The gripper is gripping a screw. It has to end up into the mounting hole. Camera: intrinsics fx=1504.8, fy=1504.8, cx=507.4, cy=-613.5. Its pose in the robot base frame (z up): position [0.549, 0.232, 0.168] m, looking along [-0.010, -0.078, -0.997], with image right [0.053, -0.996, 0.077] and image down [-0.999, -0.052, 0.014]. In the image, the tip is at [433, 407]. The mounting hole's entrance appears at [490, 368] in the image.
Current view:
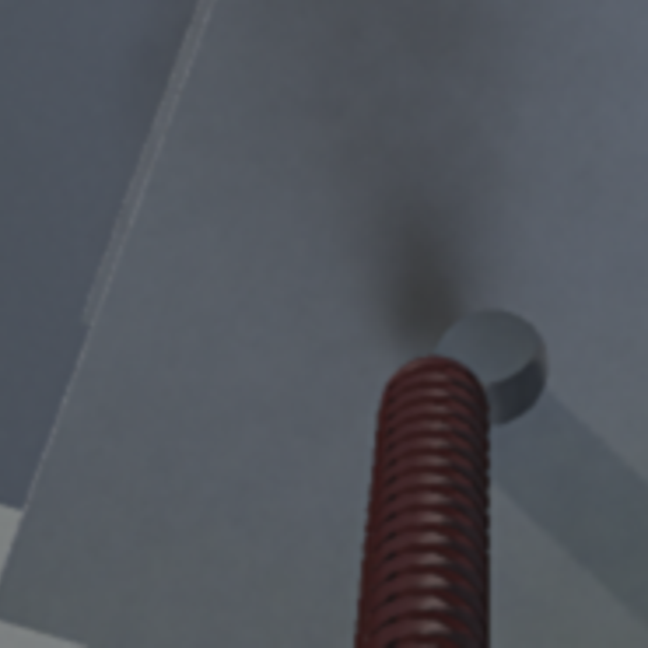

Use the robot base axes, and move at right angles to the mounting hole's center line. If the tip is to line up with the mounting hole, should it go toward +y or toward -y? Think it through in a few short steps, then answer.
Move to the right ≈ 4.3 mm, along [0.12, -0.99, 0.00]
Move further from the camera ≈ 1.3 mm, along [-0.99, -0.12, 0.00]
y: 4.3 × -0.99 + 1.3 × -0.12 = -4.4 mm
Answer: -y
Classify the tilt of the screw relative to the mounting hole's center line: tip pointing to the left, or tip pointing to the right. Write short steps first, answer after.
Tip at [433, 407]
10 mm back along its center line: [428, 514]
If it were straight, that would be at [438, 514]
The difference has a component of 9.9 px to the left
At about 15.69 px/mm, that's 9.9 / 15.69 = 0.6 mm
Its rear end leans asin(0.6 / 10) = 3° that way, so its tip points to the right
Answer: Right
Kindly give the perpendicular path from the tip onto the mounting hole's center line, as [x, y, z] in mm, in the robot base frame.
[-0.8, -4.4, 0.0]
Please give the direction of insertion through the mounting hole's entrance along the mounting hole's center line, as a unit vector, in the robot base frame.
[0.00, 0.00, -1.00]
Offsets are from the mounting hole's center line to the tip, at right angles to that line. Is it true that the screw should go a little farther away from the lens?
Yes
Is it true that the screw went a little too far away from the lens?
No
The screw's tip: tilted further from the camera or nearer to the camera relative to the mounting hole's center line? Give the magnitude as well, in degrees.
0°
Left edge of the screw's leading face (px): [379, 411]
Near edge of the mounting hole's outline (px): [486, 310]
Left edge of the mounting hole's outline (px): [431, 375]
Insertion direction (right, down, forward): [-0.08, -0.01, 1.00]
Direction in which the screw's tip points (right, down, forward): [-0.01, -0.01, 1.00]
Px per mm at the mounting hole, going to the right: 13.5
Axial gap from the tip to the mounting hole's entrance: 5.3 mm
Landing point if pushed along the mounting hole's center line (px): [431, 357]
